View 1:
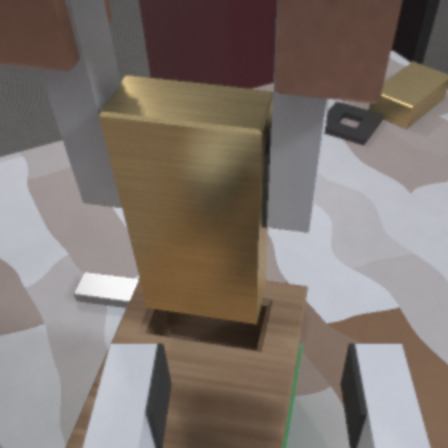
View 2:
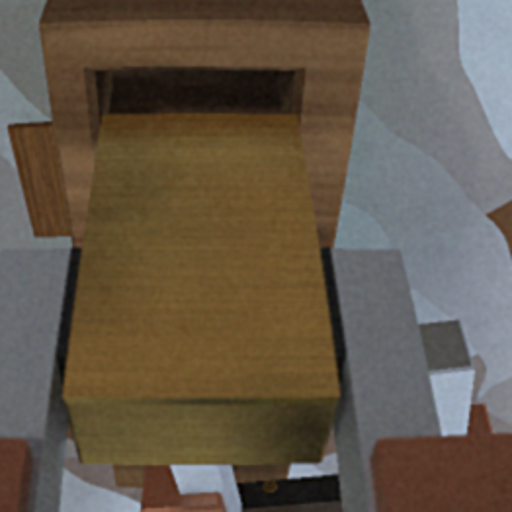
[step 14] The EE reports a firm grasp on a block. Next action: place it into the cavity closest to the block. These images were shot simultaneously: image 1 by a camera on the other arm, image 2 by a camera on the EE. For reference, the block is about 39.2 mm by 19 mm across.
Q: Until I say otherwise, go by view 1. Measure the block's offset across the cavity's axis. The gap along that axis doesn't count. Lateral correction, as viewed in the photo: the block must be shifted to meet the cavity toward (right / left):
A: Left
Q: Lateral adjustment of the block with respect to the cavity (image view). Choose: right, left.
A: Left
